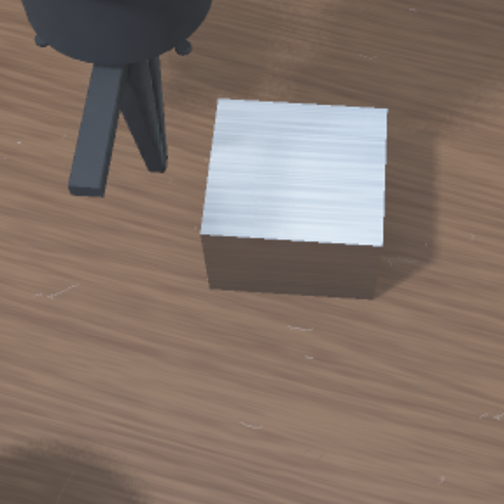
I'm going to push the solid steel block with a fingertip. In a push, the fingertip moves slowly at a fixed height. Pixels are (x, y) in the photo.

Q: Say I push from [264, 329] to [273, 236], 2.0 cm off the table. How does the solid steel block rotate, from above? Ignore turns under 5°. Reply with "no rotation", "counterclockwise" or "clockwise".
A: clockwise
